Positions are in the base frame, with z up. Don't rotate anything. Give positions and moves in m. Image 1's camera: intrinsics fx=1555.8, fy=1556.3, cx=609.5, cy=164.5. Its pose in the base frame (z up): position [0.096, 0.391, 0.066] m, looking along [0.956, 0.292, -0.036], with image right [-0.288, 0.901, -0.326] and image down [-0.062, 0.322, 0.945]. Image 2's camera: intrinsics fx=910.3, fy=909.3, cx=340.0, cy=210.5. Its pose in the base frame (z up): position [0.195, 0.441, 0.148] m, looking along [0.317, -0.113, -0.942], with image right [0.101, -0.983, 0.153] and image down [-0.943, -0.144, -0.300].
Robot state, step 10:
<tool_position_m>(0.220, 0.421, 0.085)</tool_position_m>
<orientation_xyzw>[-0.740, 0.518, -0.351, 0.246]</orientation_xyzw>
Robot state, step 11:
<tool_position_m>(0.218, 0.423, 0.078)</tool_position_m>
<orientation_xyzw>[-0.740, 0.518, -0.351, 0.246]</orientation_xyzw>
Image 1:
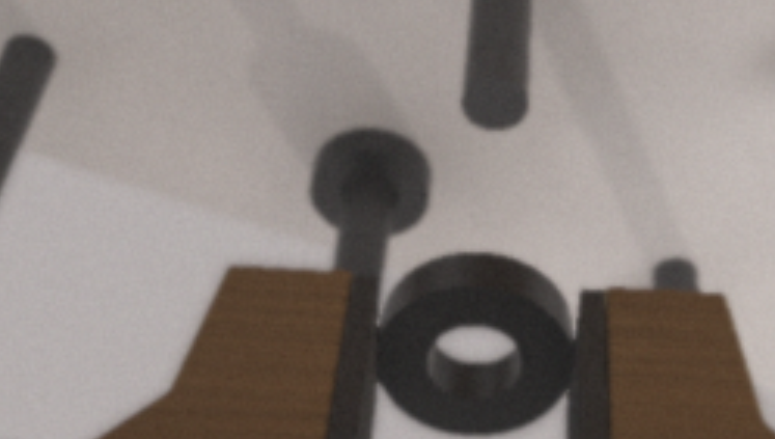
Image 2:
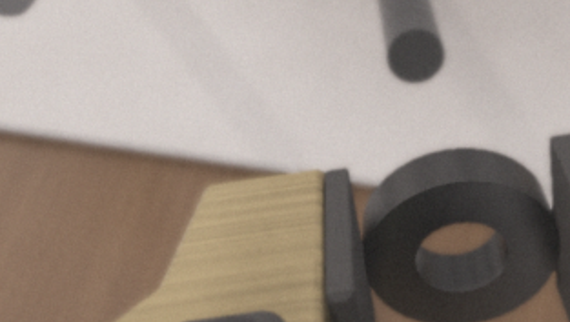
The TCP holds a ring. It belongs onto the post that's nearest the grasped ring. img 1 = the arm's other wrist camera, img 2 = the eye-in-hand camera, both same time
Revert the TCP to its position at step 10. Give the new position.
(0.220, 0.421, 0.085)
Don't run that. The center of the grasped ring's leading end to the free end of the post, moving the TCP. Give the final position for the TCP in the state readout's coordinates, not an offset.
(0.243, 0.424, 0.059)
